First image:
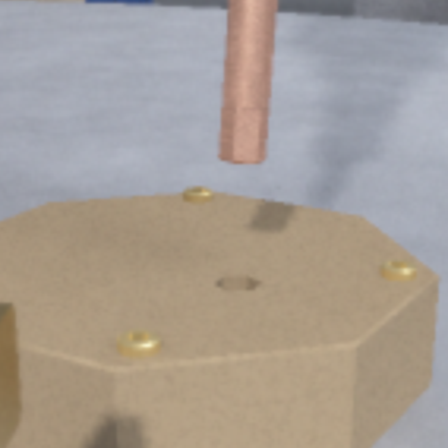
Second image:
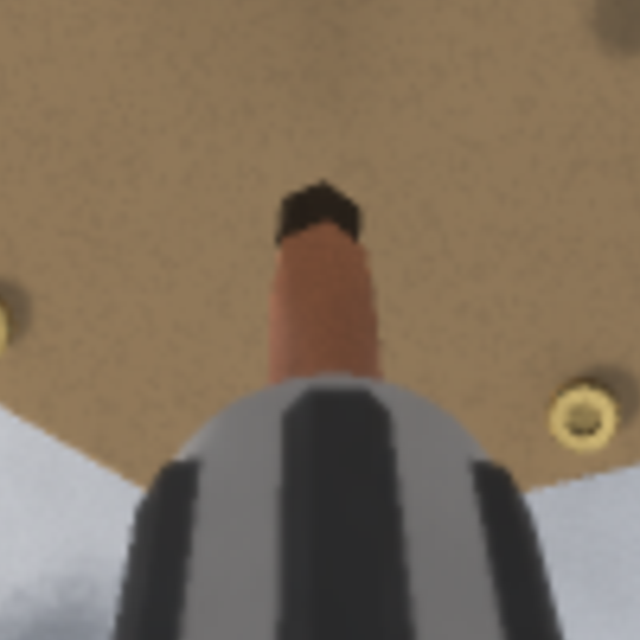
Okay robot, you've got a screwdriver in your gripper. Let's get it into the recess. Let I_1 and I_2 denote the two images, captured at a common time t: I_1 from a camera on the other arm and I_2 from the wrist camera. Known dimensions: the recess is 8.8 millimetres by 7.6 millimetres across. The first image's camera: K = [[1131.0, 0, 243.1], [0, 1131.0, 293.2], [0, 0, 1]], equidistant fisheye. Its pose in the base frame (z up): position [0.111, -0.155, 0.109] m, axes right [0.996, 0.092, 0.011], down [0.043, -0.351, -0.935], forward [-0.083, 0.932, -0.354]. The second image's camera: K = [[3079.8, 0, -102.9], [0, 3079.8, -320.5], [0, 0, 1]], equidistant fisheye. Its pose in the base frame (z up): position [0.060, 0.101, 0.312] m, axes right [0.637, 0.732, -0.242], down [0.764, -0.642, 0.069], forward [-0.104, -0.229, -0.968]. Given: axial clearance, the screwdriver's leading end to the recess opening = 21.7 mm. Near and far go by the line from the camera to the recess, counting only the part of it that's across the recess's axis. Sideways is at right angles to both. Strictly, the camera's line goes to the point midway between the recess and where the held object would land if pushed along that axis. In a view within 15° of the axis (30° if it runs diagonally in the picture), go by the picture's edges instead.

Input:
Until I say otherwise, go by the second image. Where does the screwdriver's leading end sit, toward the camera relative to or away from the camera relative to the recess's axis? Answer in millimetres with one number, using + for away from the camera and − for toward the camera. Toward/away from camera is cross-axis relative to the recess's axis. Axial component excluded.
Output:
-2.7
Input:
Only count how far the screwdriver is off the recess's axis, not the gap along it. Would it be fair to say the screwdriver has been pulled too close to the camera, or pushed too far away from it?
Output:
pulled
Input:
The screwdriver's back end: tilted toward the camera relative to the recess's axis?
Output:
yes
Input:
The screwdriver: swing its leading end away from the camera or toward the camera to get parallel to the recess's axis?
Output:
toward
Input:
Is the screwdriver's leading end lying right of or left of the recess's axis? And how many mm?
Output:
1.6 mm right
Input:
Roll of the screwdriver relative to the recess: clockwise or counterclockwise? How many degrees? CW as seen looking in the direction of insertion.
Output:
1° clockwise
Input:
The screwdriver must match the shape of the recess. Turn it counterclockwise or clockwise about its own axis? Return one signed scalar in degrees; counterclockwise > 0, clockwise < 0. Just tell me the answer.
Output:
1
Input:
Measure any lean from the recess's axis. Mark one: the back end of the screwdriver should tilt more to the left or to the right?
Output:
left
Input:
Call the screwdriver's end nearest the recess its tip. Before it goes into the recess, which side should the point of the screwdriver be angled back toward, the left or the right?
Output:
It should be angled back toward the right.
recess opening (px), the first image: [237, 283]
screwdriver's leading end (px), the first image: [241, 161]
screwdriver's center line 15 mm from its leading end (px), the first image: [247, 76]
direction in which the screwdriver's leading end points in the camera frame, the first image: [-0.07, 0.97, 0.25]
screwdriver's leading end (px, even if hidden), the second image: [321, 267]
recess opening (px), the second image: [319, 226]
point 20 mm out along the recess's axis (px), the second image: [293, 283]
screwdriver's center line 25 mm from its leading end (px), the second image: [323, 339]
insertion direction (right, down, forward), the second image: [0.24, -0.07, 0.97]
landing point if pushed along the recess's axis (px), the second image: [346, 207]
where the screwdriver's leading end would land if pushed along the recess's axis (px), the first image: [240, 277]
